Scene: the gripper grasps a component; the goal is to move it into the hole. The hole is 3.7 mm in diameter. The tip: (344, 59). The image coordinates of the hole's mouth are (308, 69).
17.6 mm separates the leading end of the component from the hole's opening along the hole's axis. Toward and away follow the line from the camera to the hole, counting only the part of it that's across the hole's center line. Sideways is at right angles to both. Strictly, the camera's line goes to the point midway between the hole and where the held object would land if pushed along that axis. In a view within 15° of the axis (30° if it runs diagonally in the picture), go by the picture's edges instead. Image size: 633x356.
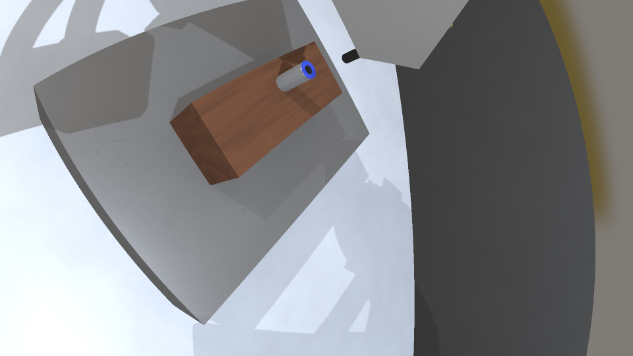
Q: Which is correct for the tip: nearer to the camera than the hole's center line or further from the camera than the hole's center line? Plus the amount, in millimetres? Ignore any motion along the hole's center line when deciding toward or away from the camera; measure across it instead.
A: 2.3 mm nearer
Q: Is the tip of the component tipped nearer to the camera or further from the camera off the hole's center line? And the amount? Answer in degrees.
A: Can't tell exactly from this view: somewhere between 2 deg nearer and 28 deg further. I'd look again from closer, or from another side.
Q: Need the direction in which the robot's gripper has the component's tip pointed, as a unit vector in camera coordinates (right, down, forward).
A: [-0.69, 0.12, 0.71]
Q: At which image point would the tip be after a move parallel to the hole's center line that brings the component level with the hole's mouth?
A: (308, 77)
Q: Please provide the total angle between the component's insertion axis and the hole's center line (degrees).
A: 2
